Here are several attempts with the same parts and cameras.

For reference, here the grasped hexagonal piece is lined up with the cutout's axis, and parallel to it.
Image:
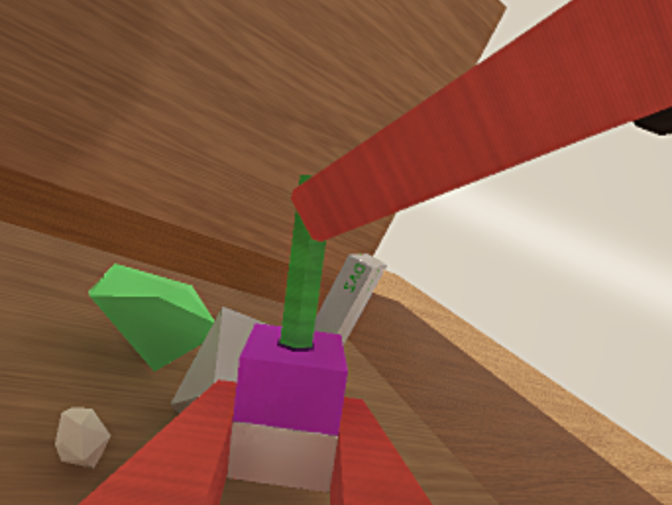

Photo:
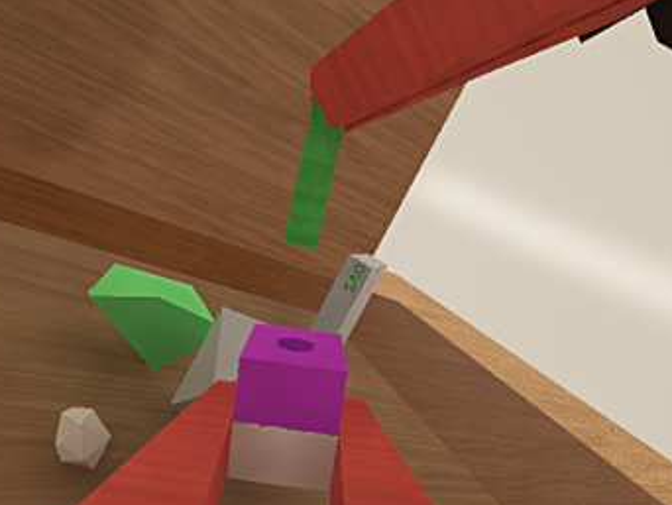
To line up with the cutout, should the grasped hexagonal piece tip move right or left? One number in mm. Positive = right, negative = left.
+1.6

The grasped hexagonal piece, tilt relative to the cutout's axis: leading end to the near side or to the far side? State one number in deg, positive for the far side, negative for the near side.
-1
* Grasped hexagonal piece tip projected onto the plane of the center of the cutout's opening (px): (287, 343)

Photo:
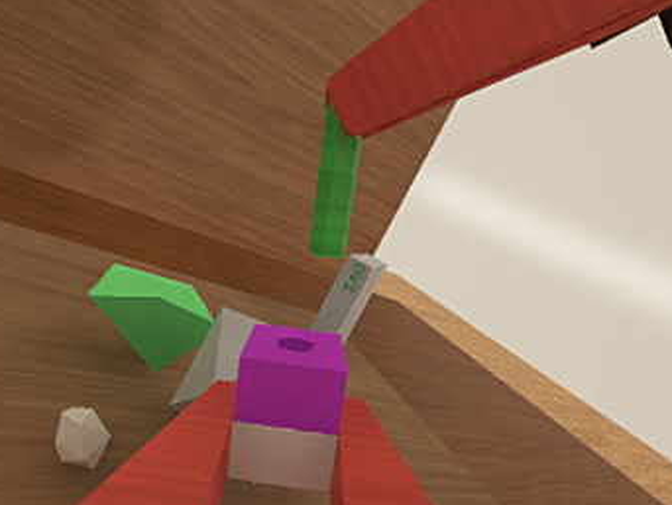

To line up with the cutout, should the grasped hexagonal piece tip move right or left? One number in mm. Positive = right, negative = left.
-3.6

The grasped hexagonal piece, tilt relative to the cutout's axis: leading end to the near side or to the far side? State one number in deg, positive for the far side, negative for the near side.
0
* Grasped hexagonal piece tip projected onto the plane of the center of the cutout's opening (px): (314, 347)

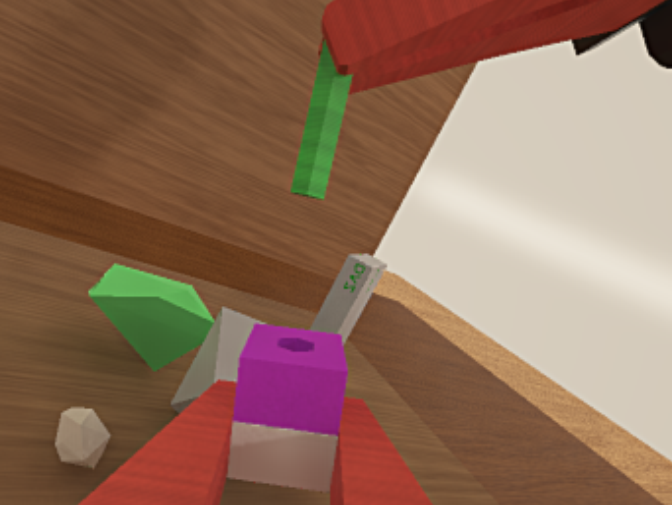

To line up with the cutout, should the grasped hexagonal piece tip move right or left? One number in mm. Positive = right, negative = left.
+1.4

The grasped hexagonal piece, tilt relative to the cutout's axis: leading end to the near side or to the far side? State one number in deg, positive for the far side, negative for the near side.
-4
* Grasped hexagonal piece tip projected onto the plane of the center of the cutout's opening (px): (288, 341)

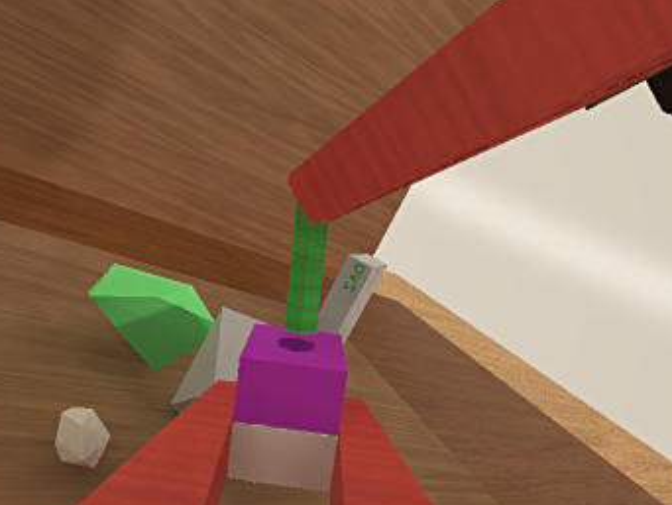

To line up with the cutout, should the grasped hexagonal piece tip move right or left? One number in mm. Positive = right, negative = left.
-0.6

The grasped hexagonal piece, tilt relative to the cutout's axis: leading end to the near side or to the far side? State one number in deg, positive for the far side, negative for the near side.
-4
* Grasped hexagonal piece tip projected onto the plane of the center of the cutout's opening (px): (298, 342)

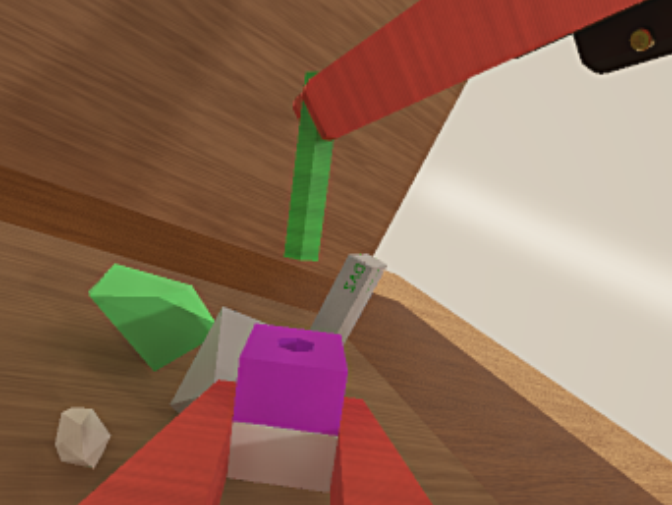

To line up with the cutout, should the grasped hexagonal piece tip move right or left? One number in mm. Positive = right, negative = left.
+1.1

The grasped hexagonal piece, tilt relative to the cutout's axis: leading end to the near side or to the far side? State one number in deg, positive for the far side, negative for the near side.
0
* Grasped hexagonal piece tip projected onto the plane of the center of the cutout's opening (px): (290, 344)

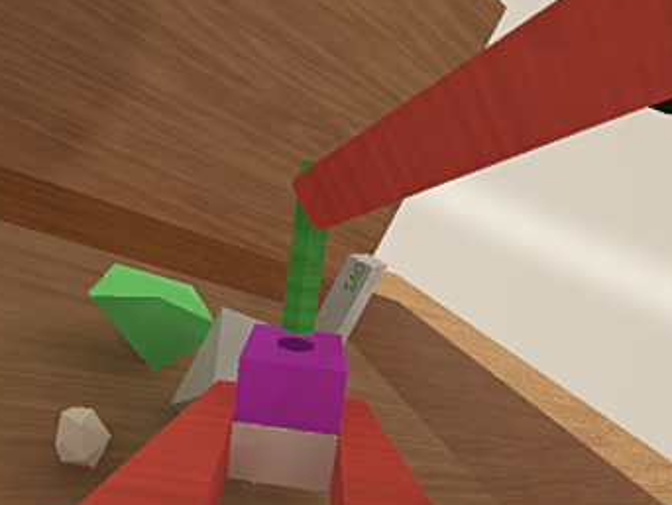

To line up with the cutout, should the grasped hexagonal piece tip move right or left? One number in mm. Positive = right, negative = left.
+0.1

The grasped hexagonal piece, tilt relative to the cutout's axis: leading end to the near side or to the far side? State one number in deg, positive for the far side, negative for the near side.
0
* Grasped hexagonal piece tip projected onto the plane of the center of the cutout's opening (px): (295, 344)

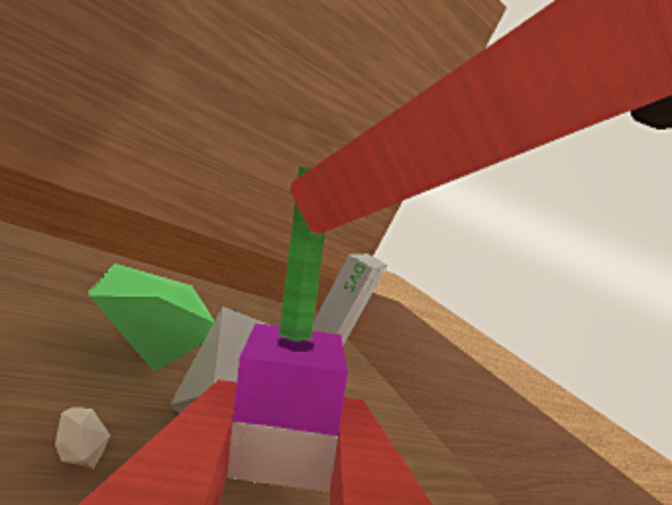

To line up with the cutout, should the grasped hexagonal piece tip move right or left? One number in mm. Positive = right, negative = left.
+0.4

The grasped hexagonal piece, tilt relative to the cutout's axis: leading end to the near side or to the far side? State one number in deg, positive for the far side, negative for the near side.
-1
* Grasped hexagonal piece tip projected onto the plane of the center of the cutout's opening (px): (294, 343)
